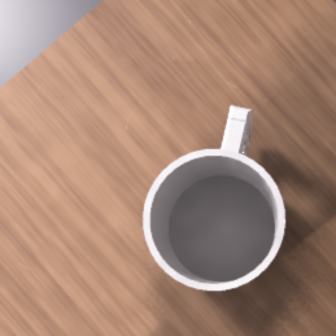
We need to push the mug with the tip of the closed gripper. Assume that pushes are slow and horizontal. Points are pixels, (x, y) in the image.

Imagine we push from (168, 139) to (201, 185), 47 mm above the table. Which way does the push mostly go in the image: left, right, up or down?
down

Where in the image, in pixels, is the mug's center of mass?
(221, 215)

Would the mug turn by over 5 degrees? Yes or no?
No
